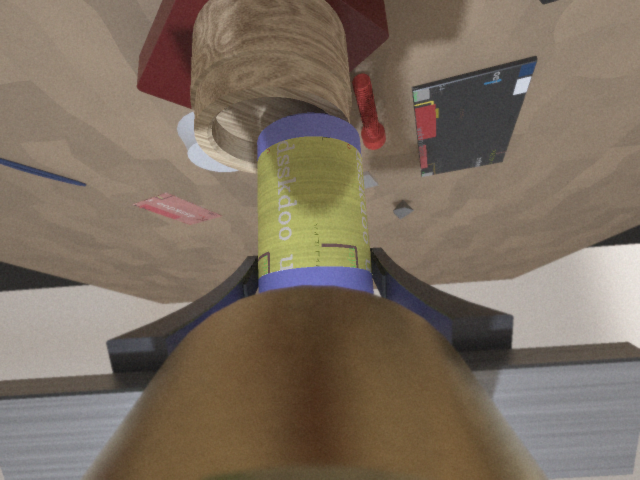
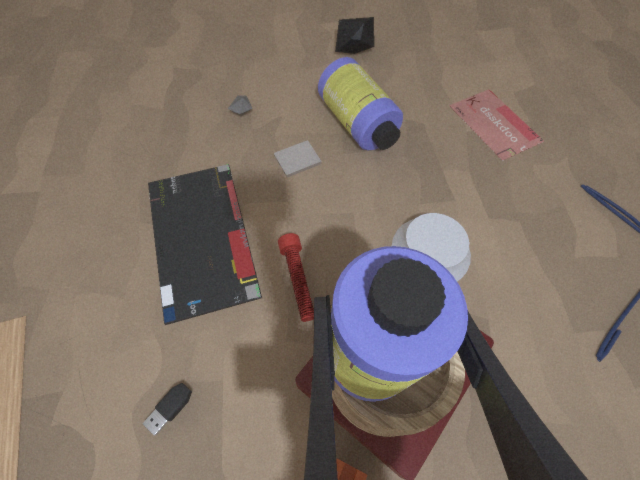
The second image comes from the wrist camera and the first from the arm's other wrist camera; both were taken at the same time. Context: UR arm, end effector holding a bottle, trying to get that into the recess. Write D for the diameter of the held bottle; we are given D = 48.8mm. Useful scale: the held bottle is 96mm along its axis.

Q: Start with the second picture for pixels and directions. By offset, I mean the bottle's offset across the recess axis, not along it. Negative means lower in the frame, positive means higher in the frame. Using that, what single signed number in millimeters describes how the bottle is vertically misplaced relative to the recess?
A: +1.2 mm

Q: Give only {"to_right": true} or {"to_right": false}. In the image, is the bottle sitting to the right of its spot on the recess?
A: {"to_right": false}

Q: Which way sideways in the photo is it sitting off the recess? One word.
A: left
